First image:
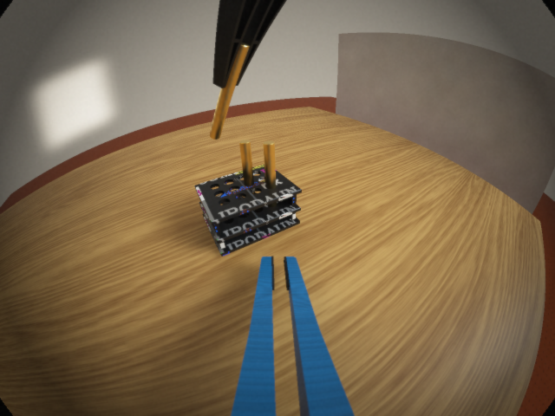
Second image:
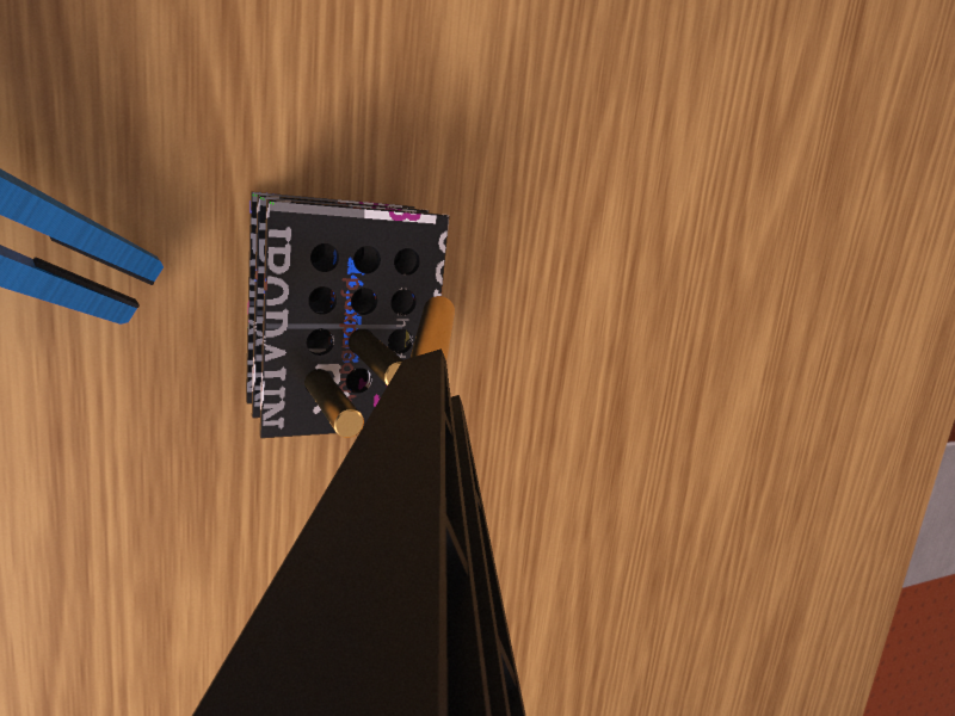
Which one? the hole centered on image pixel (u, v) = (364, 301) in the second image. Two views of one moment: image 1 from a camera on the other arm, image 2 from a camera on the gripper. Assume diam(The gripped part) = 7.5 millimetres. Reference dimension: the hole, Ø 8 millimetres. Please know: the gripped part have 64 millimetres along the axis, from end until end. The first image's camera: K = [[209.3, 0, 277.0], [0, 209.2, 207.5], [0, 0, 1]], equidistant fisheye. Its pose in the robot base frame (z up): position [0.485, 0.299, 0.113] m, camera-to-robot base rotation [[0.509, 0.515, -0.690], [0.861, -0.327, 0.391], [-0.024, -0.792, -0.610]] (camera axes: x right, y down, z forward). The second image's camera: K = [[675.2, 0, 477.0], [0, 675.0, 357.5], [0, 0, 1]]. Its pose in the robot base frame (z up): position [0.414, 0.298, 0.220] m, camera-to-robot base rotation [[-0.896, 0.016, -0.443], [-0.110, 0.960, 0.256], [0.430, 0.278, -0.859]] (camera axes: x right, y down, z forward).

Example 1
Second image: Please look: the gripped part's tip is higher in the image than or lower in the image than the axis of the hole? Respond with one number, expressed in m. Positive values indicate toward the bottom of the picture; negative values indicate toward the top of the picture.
-0.0057
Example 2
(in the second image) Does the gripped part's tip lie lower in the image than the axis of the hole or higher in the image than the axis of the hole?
higher
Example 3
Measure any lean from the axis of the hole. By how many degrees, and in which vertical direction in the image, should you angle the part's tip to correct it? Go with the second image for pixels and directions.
9° down
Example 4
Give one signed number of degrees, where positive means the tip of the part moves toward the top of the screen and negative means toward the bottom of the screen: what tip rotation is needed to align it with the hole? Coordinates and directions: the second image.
-9
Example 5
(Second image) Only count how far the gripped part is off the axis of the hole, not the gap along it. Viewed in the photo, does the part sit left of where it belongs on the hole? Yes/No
No
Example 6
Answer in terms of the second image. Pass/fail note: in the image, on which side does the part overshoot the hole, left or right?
Right
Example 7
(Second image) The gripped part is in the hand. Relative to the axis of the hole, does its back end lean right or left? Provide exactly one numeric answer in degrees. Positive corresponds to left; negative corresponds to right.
27
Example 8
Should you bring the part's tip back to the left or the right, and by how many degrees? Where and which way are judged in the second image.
The left, 27°
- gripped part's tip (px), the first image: (214, 136)
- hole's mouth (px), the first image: (234, 188)
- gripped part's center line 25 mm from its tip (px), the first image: (223, 104)
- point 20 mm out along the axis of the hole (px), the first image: (230, 164)
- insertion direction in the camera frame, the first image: [0.02, 0.79, 0.61]
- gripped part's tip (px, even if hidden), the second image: (439, 310)
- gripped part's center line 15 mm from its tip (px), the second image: (433, 336)
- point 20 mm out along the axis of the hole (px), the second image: (385, 317)
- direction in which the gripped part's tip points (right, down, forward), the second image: [0.03, -0.45, 0.89]
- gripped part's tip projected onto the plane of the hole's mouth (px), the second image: (386, 279)
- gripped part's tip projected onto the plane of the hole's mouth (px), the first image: (223, 187)
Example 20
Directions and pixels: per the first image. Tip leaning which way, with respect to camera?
Away from the camera.
